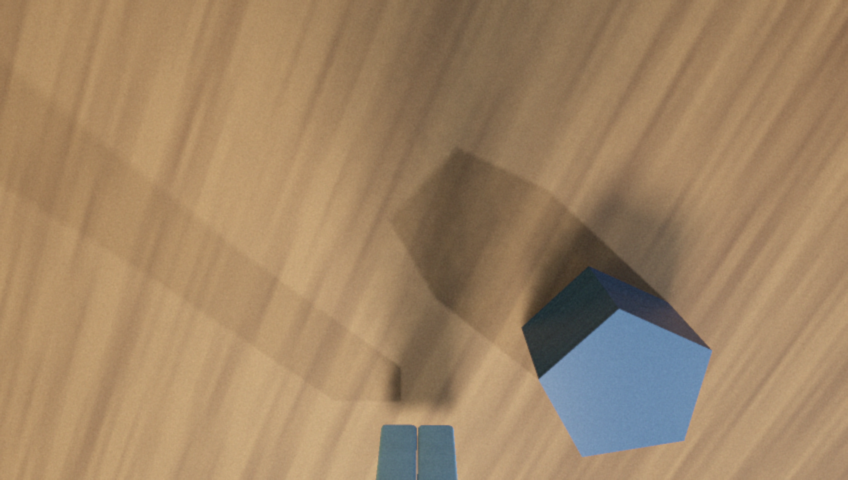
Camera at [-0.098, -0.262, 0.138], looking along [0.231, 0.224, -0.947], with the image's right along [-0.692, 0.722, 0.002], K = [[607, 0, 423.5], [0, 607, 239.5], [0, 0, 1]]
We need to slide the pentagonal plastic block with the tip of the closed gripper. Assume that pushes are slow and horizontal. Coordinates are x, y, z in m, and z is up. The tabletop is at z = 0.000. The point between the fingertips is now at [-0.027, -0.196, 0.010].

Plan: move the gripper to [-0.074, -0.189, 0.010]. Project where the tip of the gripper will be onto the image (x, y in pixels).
[578, 338]

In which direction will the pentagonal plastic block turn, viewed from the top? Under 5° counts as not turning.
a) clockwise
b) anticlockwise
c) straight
a
